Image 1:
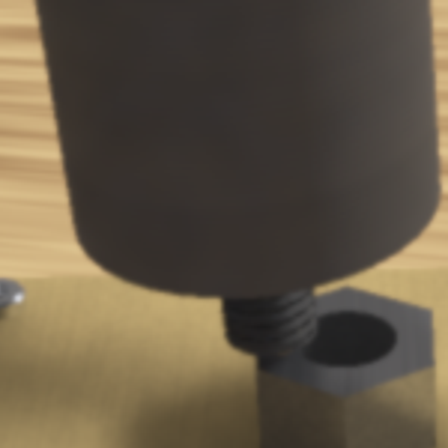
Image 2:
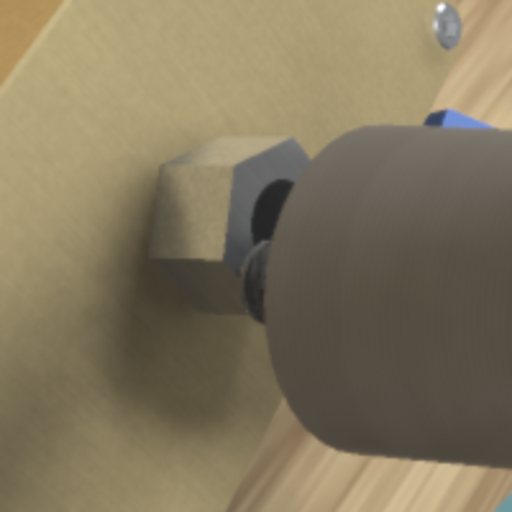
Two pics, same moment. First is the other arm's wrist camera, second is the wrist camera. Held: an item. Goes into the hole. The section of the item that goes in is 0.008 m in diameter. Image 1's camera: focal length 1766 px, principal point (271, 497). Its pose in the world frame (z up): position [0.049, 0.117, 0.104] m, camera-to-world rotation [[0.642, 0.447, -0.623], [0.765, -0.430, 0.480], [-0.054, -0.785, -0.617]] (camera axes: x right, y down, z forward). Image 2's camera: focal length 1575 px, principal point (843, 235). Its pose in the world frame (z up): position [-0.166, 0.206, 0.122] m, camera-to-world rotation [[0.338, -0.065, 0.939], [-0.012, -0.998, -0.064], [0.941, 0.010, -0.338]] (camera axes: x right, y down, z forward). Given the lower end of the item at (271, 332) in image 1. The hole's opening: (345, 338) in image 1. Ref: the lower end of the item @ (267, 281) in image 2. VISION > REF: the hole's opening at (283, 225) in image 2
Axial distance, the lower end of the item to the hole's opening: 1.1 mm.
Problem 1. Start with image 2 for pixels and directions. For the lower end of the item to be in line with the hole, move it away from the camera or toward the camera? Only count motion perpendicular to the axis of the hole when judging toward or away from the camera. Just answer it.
away

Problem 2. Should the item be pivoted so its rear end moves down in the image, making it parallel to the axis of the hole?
no
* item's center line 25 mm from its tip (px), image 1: (239, 51)
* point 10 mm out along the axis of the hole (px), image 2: (373, 226)
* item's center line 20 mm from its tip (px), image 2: (452, 294)
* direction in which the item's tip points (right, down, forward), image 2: [-0.93, -0.04, 0.36]
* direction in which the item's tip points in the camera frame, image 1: [0.09, 0.78, 0.62]
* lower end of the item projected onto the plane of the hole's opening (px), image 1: (271, 344)
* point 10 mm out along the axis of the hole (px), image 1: (342, 233)
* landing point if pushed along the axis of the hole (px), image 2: (257, 281)

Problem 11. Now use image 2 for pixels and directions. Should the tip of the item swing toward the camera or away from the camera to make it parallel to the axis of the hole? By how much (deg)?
toward, 1°

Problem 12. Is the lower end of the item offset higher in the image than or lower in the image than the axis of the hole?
lower

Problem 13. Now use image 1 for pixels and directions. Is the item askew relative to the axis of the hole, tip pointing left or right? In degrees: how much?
right, 2°

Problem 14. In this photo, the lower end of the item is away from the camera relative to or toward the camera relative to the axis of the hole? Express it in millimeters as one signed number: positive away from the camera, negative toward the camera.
0

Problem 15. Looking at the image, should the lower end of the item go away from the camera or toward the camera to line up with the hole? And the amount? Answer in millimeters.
0 mm
